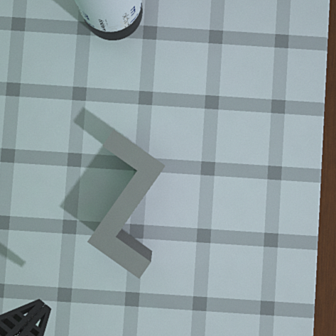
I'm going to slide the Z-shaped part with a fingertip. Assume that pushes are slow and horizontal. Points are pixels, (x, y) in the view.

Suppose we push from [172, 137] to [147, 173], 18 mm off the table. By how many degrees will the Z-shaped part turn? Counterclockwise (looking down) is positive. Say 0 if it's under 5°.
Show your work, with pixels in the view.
In the view, it goes mostly down.
The center of mass is at [128, 201].
The push's line passes through the center of mass.
Pushing down, through the center of mass, slides it with almost no turn.
Answer: 0
